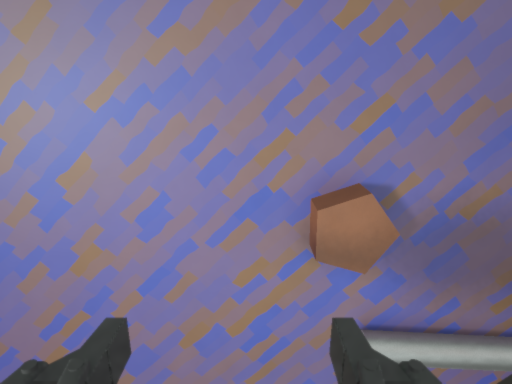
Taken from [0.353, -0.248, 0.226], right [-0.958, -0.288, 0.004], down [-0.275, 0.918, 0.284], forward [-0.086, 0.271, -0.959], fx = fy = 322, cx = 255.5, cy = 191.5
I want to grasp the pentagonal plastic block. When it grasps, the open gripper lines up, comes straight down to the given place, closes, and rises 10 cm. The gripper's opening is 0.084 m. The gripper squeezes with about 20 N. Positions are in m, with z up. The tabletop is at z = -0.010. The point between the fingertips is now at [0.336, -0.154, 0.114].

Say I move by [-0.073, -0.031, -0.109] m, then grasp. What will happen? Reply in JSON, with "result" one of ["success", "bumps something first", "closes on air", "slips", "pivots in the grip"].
{"result": "success"}

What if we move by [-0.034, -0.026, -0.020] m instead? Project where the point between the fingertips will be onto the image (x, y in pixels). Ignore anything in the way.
[318, 277]

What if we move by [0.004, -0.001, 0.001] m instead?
[220, 333]

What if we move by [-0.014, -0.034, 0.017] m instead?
[292, 300]

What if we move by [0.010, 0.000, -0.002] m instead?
[208, 326]

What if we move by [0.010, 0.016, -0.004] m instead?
[200, 352]
